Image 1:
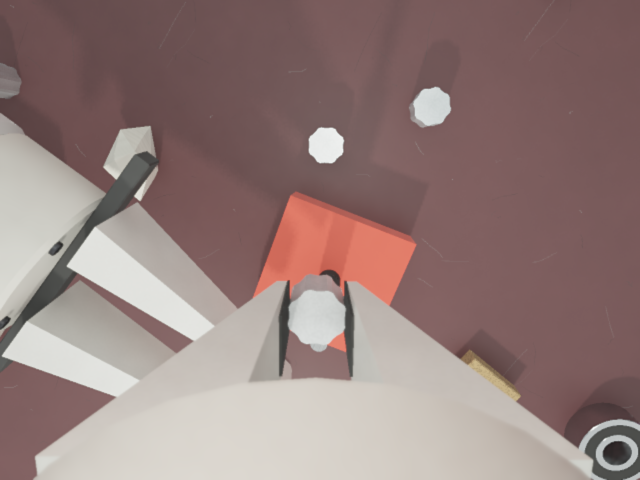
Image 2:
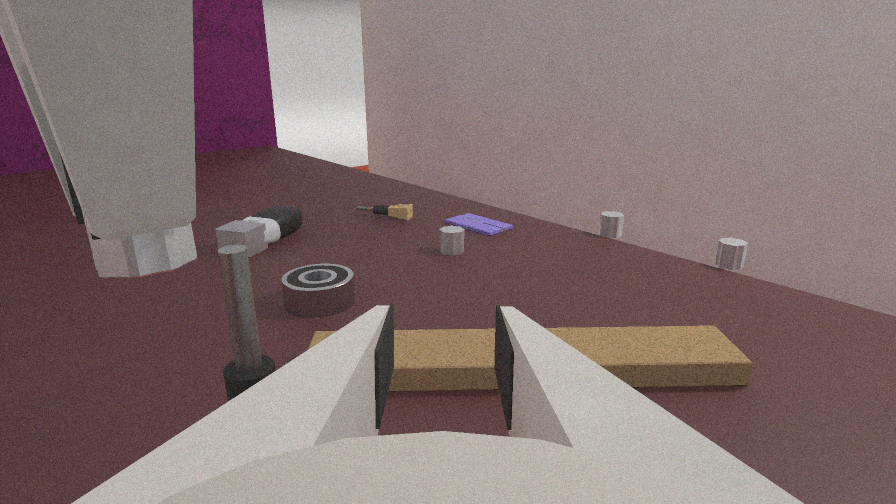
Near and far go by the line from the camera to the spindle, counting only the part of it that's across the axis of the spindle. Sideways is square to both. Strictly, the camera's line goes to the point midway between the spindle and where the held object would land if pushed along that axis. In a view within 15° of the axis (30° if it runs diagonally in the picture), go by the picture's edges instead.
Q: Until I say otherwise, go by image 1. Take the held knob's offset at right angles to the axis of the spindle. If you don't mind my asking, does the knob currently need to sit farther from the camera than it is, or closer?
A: farther
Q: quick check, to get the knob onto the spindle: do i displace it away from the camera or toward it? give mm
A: away from the camera, 15.9 mm
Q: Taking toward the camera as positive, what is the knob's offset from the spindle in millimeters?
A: 15.9 mm
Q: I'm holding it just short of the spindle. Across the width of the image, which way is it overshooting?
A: To the left.
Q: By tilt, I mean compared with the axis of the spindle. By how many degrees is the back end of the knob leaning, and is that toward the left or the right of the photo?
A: 4.6°, toward the right.
